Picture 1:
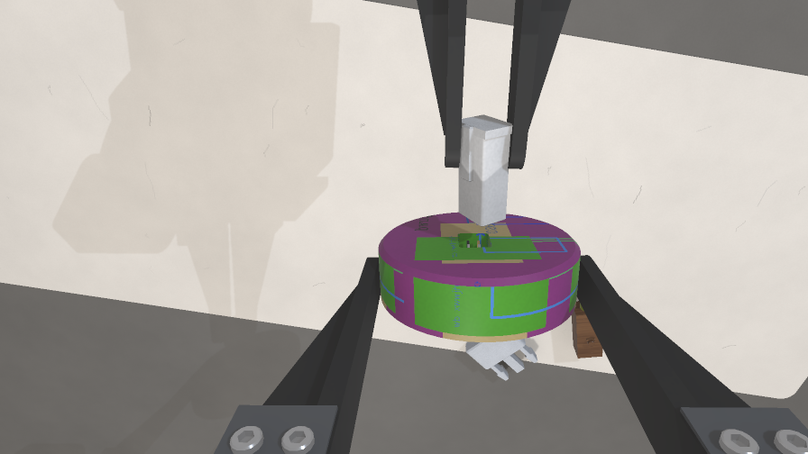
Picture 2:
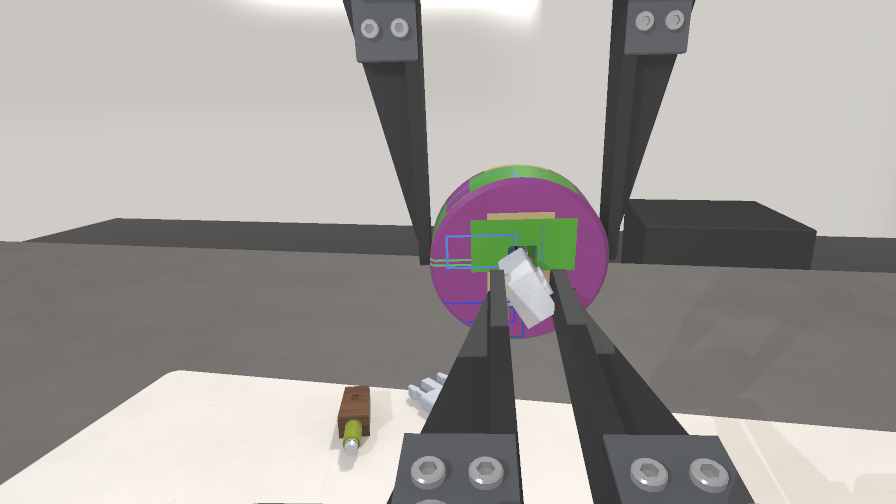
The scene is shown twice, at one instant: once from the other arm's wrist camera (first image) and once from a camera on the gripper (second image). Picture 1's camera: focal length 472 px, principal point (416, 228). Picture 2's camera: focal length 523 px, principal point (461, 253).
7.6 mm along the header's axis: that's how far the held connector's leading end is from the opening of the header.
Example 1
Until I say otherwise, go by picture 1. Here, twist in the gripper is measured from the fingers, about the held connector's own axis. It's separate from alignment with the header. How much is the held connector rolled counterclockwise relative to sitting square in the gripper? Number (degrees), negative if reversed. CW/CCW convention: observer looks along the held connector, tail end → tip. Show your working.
Across its tip, its midline runs from (468, 219) to (494, 212)
Square in the fingers, that would run from (466, 216) to (497, 215)
So it's rolled about 32° counterclockwise
Final answer: 32
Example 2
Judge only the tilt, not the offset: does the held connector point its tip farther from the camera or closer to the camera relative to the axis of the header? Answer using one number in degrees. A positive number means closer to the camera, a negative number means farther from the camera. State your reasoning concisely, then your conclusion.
Tip at (481, 215)
20 mm back along its center line: (483, 144)
If it were straight, that would be at (483, 142)
The difference has a component of 1.9 px closer to the camera
At about 0.6 px/mm, that's 1.9 / 0.6 = 3.2 mm
Its tail end leans asin(3.2 / 20) = 9° that way, so its tip points farther from the camera
Final answer: -9
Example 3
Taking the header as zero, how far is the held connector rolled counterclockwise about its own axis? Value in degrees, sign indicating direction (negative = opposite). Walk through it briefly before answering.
Across its tip, its midline runs from (468, 219) to (494, 212)
Matched to the header, that would run from (466, 216) to (497, 215)
So it's rolled about 32° counterclockwise
Final answer: 32
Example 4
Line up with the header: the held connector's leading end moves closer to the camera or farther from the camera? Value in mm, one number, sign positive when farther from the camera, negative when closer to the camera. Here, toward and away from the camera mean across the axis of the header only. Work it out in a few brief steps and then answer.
Picture 1: tip at (481, 215), header at (474, 240)
Picture 2: tip at (519, 269), header at (522, 262)
Let g be the gap along the axis, d the offset away from picture 1's camera, and s the offset to the right in picture 1
s ≈ 2.0 mm
In picture 1 it looks 6.6 mm out along the axis: 0.94 g + 0.35 d = 6.6
In picture 2 it looks 1.6 mm out along the axis: 0.45 g + 0.85 d - 0.29 s = 1.6
Solving: g = 7.6 mm, d = -1.4 mm
Final answer: 1.4
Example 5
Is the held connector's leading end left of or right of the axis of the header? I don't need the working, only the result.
Right
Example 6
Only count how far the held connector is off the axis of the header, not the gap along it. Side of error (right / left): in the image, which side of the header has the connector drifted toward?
Right
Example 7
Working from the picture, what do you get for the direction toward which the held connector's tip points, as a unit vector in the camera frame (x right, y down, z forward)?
[0.04, 0.89, 0.46]
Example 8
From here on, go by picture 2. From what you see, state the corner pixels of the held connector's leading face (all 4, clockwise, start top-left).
(497, 261), (521, 246), (541, 276), (516, 291)
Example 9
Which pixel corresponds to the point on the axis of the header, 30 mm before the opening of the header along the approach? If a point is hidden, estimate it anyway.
(535, 313)
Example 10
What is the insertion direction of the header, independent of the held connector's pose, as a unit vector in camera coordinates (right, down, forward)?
[0.00, -0.42, 0.91]
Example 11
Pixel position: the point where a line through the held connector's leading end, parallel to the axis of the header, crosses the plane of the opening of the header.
(516, 258)
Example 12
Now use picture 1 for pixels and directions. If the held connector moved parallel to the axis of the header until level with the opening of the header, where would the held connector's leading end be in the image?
(481, 242)
